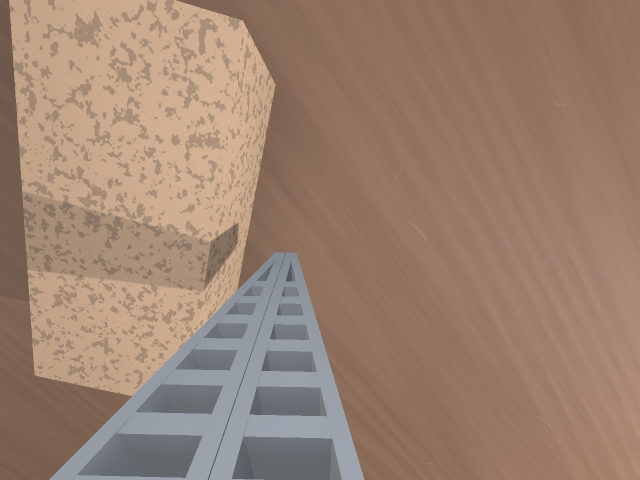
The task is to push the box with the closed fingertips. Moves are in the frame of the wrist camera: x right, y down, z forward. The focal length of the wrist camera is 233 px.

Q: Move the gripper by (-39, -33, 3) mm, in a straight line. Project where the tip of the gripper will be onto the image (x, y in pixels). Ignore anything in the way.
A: (200, 192)

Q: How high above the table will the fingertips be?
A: 27 mm

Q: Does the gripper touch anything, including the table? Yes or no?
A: Yes
